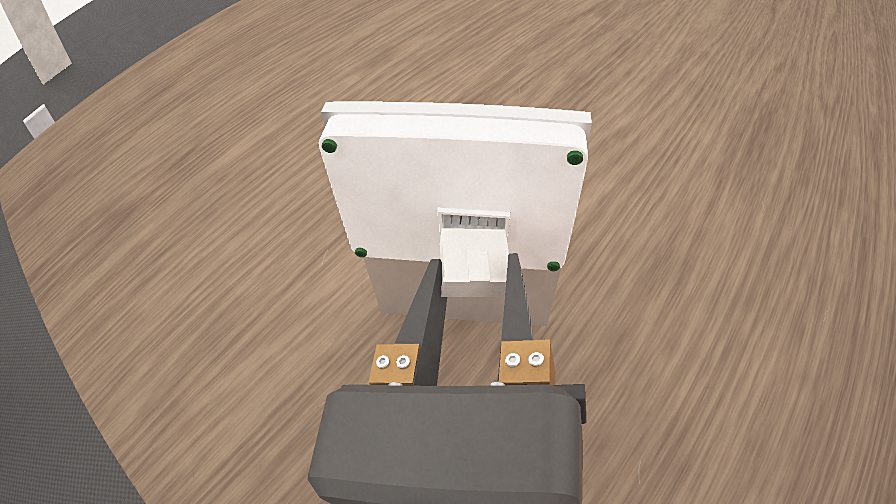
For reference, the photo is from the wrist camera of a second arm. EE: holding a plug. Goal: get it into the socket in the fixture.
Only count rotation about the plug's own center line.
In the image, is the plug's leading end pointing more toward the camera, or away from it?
away

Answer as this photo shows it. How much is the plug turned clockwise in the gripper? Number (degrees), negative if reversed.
21

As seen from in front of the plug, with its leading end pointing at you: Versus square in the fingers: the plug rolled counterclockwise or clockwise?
counterclockwise
